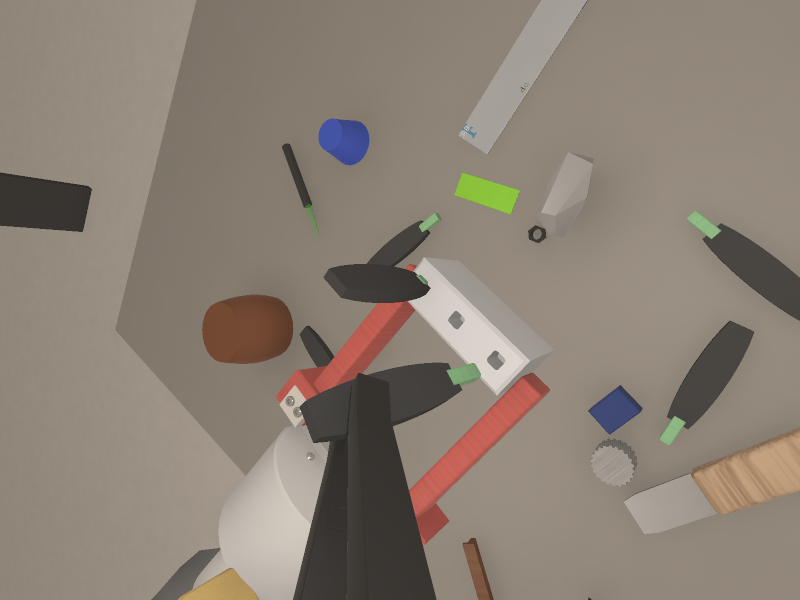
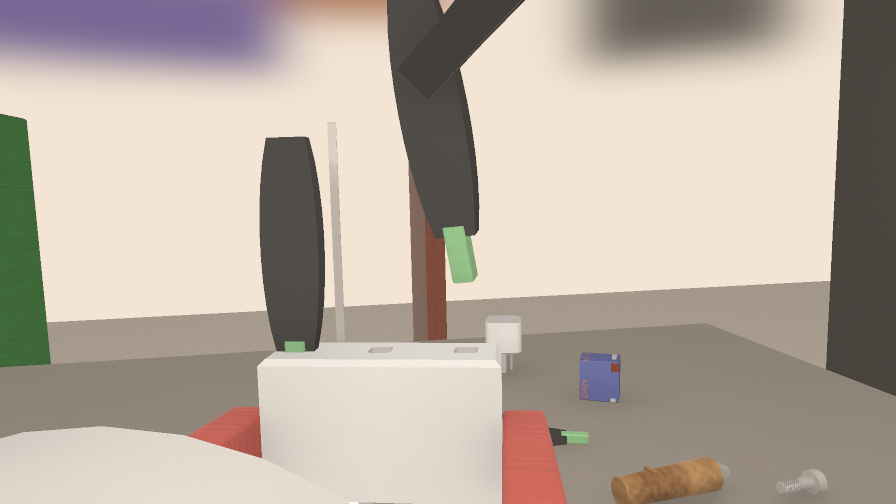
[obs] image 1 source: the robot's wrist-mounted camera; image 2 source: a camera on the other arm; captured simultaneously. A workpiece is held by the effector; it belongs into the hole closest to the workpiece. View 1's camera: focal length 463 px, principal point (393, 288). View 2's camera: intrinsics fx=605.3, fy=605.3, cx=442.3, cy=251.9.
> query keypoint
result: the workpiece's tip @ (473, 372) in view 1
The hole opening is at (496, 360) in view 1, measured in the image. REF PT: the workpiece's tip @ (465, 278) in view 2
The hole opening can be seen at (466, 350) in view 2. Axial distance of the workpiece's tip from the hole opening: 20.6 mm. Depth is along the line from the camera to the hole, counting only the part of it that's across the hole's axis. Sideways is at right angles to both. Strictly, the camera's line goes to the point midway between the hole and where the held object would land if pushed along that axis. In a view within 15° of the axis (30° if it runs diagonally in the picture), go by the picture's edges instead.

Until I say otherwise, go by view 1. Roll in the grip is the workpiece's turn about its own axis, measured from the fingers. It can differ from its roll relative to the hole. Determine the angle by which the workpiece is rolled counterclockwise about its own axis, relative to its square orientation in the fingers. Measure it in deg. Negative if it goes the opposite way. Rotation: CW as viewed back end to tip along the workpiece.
-12.8
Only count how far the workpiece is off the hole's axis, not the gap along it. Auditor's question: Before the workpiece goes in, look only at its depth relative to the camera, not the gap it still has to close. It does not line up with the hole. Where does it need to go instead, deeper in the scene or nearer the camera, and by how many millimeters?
Nearer the camera, 1.9 mm
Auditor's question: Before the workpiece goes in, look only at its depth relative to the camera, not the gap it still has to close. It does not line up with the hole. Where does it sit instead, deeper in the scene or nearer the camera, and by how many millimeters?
Deeper in the scene, 1.9 mm
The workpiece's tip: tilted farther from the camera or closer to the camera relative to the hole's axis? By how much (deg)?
closer, 14.7°
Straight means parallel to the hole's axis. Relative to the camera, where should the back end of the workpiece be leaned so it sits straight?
Toward the camera
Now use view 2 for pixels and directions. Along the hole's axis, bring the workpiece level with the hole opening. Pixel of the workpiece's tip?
(467, 352)
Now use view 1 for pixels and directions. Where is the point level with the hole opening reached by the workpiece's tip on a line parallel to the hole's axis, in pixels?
(493, 364)
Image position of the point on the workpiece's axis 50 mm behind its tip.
(373, 402)
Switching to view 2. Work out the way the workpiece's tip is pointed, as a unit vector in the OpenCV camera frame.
[0.19, 0.94, 0.29]
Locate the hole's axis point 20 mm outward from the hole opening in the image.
(464, 279)
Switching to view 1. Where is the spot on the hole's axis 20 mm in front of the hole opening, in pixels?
(477, 367)
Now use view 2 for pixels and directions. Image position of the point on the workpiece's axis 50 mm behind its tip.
(430, 94)
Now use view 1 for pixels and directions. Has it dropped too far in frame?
Yes
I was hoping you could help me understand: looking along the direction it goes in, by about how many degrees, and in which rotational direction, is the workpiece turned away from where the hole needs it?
12.8° clockwise
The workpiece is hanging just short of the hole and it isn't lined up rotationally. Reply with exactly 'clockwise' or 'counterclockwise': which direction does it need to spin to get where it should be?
counterclockwise
